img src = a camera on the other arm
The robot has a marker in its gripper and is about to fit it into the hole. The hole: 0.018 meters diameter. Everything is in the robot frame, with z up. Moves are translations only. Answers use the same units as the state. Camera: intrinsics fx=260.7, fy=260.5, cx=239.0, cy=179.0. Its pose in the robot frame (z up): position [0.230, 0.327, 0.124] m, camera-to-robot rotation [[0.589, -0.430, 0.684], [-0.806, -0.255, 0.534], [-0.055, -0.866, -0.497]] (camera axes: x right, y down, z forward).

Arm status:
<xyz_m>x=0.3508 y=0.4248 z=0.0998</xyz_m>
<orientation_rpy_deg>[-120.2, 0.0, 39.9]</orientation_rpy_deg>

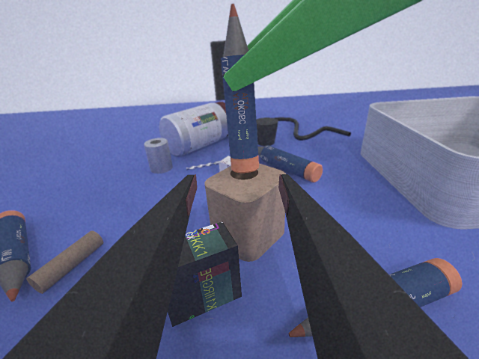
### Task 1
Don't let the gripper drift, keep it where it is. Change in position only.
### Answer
x=0.0000 y=0.0000 z=0.0000

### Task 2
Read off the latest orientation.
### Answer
[-120.2, 0.0, 39.9]
